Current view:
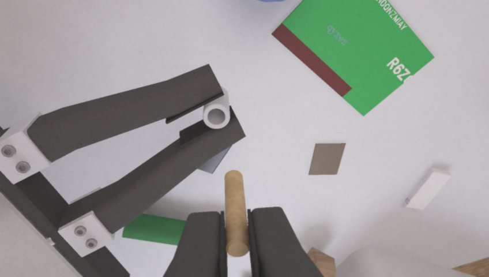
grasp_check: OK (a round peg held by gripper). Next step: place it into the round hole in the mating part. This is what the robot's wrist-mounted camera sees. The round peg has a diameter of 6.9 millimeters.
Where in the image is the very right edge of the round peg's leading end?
(241, 176)

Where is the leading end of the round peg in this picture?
(233, 176)

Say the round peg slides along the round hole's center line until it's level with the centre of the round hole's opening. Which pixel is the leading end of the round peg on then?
(231, 148)

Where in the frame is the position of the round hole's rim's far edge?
(216, 124)

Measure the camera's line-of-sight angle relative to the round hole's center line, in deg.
24 degrees

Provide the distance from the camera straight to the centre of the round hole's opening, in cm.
15.3 cm

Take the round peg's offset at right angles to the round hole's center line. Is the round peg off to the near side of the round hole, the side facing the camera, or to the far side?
far

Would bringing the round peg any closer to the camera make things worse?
No

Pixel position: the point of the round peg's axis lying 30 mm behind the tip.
(236, 230)

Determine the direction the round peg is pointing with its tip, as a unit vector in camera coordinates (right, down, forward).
[-0.07, -0.46, 0.89]

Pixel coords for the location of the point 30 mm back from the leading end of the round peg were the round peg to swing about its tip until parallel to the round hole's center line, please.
(237, 231)

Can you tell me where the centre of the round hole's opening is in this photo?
(216, 116)

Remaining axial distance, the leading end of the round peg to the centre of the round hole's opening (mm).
22 mm

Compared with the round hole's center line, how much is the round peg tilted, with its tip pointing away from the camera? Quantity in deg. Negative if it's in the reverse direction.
0

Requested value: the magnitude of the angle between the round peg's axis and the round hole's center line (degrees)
0 degrees
